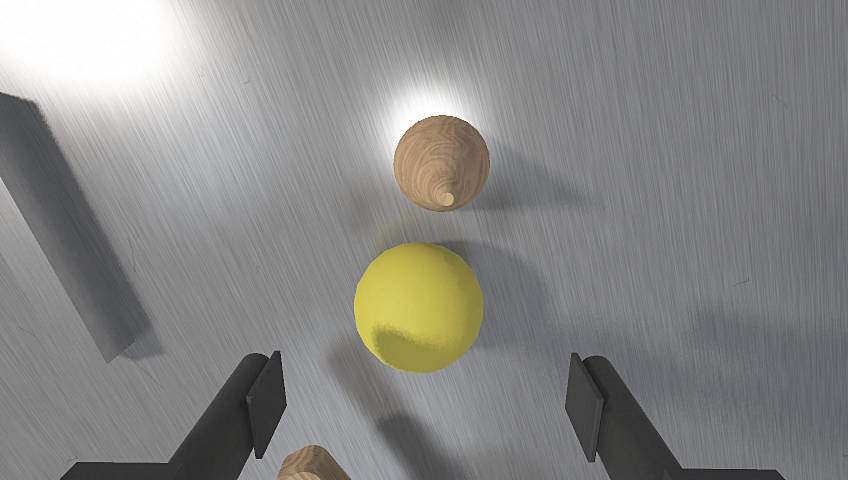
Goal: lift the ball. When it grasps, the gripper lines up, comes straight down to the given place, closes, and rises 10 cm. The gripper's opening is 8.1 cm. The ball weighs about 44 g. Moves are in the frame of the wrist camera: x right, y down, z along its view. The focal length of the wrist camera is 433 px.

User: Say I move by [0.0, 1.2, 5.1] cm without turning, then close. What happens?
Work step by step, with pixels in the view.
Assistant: Open fingertips: [324, 367] and [524, 368]
Their height above the table: 3.4 cm
Way in: clear.
The fingers overlap it by 1.4 cm from their tips.
They meet a corner or a slope.
That's too steep for friction to hold.
Answer: It slips out as the fingers close.

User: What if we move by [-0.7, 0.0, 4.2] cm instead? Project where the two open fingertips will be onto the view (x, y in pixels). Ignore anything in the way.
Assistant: [301, 343] and [513, 345]

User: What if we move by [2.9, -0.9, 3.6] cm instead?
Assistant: [393, 323] and [612, 324]

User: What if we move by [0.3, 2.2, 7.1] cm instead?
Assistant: [341, 377] and [521, 378]
